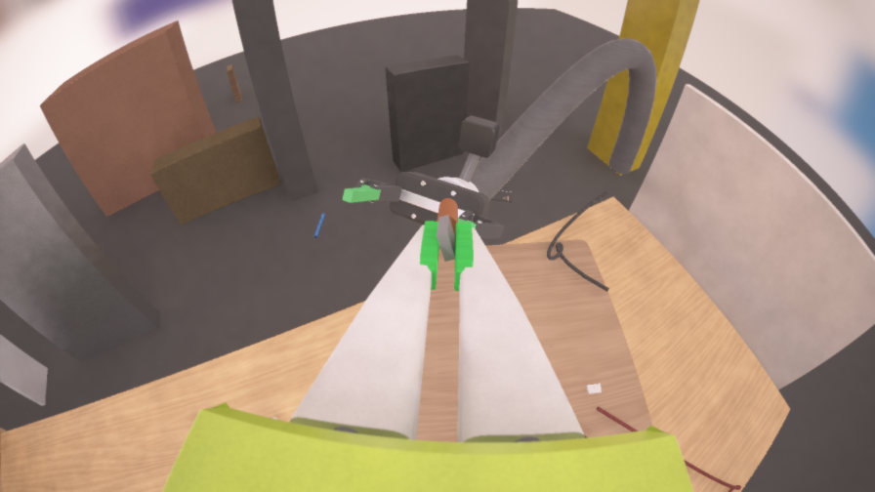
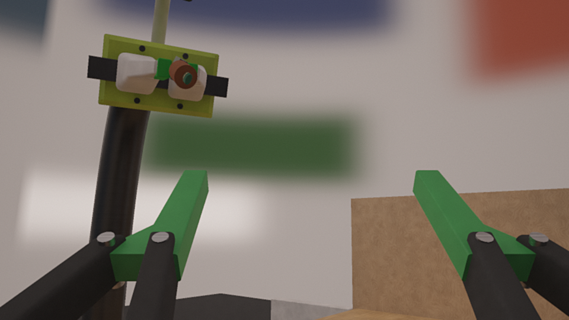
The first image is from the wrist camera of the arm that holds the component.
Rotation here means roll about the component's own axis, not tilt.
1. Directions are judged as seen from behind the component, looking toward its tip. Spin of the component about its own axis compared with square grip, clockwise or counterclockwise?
counterclockwise
